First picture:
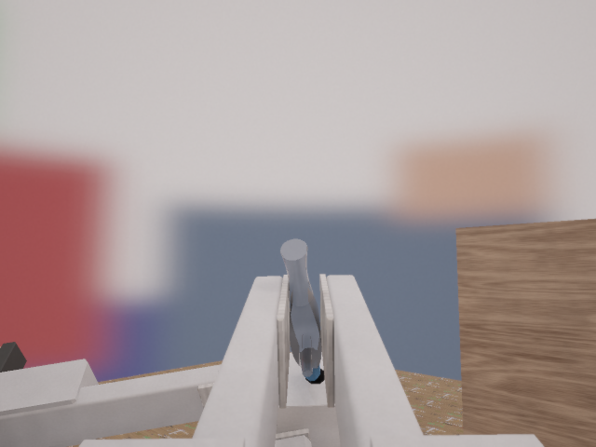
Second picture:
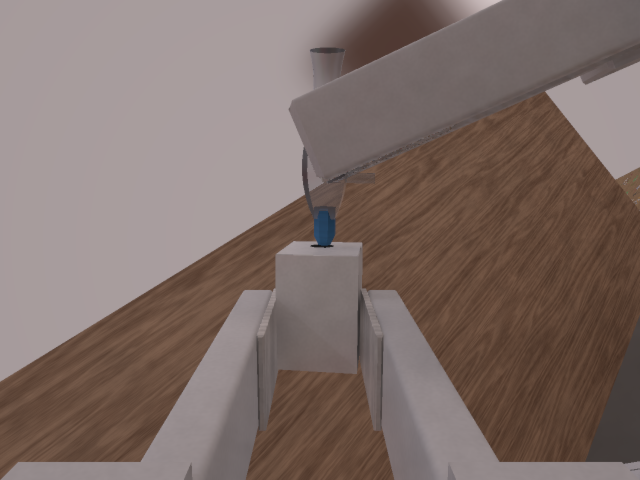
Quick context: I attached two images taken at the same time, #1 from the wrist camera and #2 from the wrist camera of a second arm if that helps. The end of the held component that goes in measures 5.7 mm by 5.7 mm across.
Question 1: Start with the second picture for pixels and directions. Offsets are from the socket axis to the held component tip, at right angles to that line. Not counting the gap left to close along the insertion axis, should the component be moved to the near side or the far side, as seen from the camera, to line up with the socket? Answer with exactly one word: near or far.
far
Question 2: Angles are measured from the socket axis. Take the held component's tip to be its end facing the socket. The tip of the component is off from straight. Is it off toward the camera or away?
away
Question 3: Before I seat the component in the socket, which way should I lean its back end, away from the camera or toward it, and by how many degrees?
Away from the camera, by 2.7 degrees.
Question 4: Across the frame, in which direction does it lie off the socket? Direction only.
right
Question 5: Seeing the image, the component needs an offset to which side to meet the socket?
The left
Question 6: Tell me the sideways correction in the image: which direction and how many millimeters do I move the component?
Left, 1 mm
